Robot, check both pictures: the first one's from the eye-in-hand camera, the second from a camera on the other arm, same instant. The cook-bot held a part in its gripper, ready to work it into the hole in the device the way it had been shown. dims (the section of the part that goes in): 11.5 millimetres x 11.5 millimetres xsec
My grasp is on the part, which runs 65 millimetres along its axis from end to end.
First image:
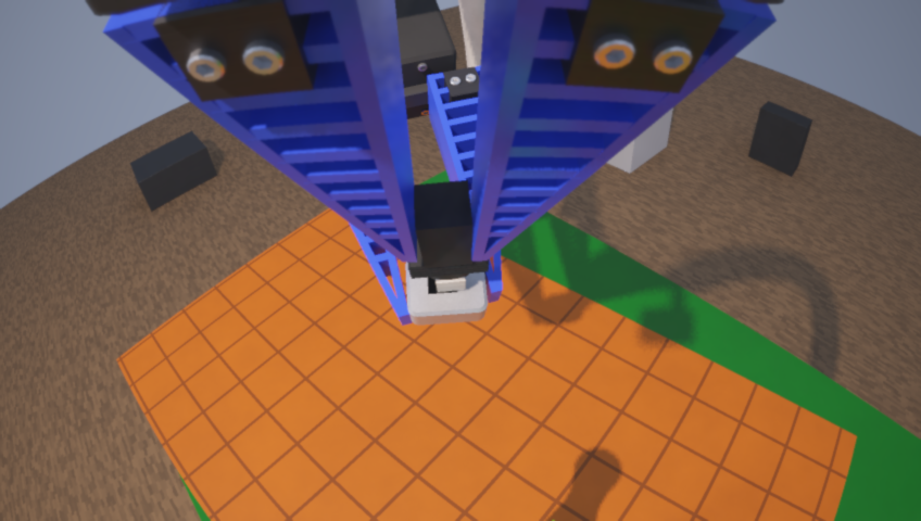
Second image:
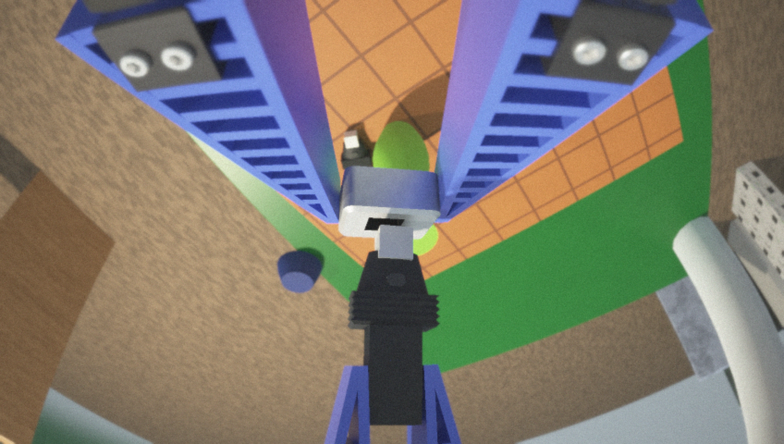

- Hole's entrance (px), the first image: (442, 279)
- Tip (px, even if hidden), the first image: (450, 278)
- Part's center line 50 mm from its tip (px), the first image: (444, 226)
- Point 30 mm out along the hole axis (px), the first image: (440, 252)
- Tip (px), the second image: (393, 231)
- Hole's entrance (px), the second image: (383, 224)
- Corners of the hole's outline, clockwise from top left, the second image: (368, 217), (405, 219), (397, 231), (363, 230)
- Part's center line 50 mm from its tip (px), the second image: (391, 376)
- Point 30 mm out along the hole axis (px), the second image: (385, 310)
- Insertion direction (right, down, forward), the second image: [-0.02, -0.93, 0.37]
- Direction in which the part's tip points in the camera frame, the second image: [0.01, -0.93, 0.37]
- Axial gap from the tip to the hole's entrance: 2.1 mm
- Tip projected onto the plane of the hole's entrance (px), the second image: (393, 225)
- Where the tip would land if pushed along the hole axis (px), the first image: (450, 279)
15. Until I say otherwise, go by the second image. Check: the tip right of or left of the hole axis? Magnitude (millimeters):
Right, 3.4 mm
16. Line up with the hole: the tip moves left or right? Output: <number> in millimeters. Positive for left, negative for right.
3.4
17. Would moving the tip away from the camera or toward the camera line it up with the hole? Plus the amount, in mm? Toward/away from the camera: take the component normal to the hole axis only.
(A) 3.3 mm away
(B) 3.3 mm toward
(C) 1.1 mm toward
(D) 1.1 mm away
C
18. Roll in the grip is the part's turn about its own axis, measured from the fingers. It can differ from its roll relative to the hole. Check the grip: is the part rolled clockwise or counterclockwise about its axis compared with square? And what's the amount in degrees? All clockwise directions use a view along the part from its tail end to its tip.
Counterclockwise, 4°
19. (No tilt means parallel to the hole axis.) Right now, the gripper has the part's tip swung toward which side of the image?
Right
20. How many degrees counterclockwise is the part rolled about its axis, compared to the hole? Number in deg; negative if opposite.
1
